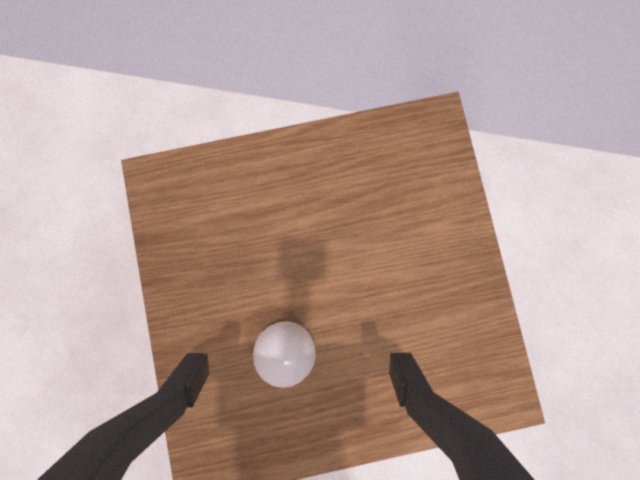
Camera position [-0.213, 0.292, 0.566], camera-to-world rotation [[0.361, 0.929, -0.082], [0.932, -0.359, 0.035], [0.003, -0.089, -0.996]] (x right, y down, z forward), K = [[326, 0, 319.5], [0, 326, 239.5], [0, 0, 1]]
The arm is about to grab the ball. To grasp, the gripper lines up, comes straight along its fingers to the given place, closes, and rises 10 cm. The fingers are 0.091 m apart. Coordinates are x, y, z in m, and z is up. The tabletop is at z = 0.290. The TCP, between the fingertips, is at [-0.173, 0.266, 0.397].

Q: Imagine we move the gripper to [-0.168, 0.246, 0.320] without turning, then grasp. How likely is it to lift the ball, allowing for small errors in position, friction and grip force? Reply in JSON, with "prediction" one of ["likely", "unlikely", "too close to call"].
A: {"prediction": "likely"}

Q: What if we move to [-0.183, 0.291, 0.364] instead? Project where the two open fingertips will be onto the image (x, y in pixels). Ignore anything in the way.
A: [259, 316] and [409, 316]

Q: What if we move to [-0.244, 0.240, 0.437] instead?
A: [52, 242] and [282, 242]

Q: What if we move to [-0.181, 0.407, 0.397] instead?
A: [458, 247] and [632, 247]

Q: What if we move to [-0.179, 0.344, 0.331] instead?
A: [339, 288] and [467, 288]
